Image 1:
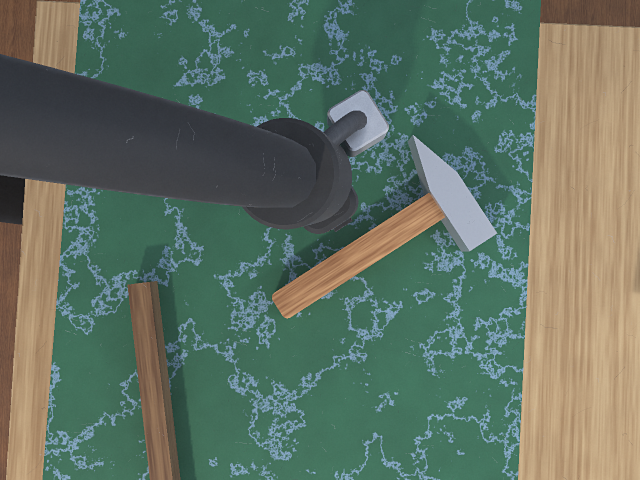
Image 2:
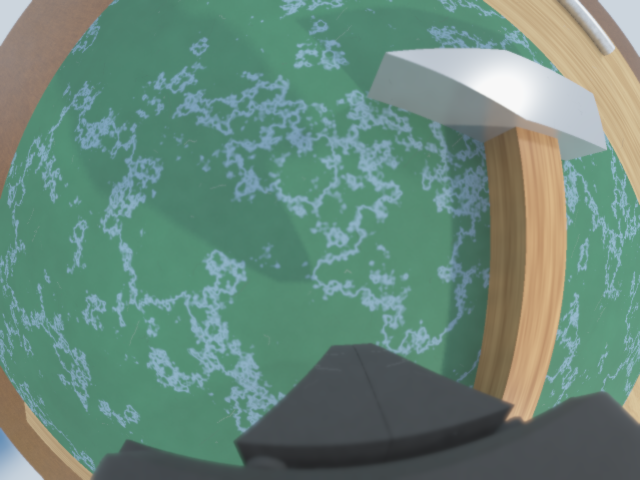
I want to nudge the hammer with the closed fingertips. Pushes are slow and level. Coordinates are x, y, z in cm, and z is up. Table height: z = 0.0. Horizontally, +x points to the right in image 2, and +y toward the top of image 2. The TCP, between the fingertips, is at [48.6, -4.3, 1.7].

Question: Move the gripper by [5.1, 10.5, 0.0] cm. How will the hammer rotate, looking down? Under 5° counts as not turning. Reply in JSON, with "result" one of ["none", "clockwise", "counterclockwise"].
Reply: {"result": "clockwise"}

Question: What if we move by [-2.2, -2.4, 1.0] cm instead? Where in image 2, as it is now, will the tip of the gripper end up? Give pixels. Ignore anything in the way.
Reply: [280, 431]
